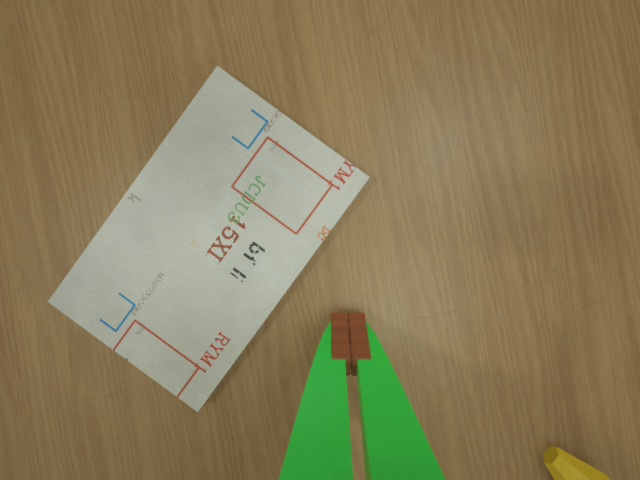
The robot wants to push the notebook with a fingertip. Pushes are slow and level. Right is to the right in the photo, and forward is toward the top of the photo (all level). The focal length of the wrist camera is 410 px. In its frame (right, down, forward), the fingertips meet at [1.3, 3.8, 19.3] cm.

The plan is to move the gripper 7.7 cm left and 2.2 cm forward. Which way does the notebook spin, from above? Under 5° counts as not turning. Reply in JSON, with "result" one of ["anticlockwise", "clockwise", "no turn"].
{"result": "clockwise"}
